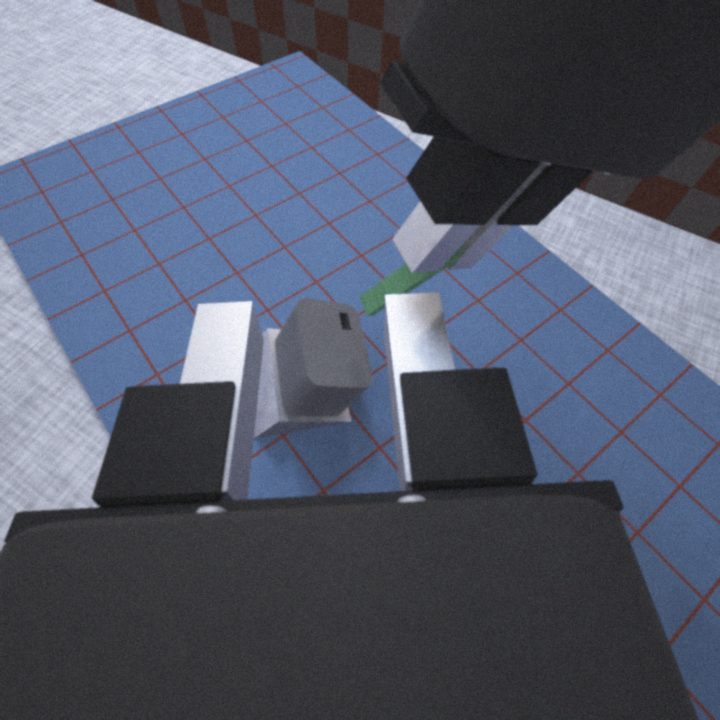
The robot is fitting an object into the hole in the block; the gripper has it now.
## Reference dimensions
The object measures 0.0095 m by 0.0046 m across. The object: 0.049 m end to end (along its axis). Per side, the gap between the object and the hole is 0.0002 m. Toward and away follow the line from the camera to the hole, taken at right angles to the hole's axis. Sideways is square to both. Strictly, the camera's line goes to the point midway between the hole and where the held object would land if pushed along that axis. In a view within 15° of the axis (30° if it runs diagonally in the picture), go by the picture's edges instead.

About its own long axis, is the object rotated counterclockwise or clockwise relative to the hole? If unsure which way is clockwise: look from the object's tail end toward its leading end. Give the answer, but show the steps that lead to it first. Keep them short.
Across its leading end, its midline runs from (362, 296) to (369, 315)
Matched to the hole, that would run from (364, 296) to (367, 315)
So it's rolled about 16° counterclockwise
Final answer: counterclockwise

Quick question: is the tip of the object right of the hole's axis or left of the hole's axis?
right

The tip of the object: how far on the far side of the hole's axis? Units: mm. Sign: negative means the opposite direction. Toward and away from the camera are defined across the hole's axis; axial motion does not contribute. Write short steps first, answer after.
Leading end at (366, 306), hole at (345, 321)
Gap along the axis ≈ 16.0 mm
Pushed straight in, it lands at (350, 325)
Its miss has a component of 0.4 px towards the camera
Scale that way ≈ 1.5 px/mm
Offset = 0.4 / 1.5 = 0.3 mm
Final answer: -0.3

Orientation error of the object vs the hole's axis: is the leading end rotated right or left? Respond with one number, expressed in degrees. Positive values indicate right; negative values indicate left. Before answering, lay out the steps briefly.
Leading end at (366, 306)
20 mm back along its center line: (398, 284)
If it were straight, that would be at (388, 277)
The difference has a component of 11.4 px right
At about 2.41 px/mm, that's 11.4 / 2.41 = 4.7 mm
Its tail end leans asin(4.7 / 20) = 14° that way, so its leading end points left
Final answer: -14

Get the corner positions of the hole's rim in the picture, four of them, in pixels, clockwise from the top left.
(338, 312), (347, 313), (351, 330), (342, 329)

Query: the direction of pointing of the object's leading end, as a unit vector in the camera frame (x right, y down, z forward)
[-0.65, 0.37, 0.66]

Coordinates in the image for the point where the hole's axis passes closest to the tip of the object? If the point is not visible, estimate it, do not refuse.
(360, 301)
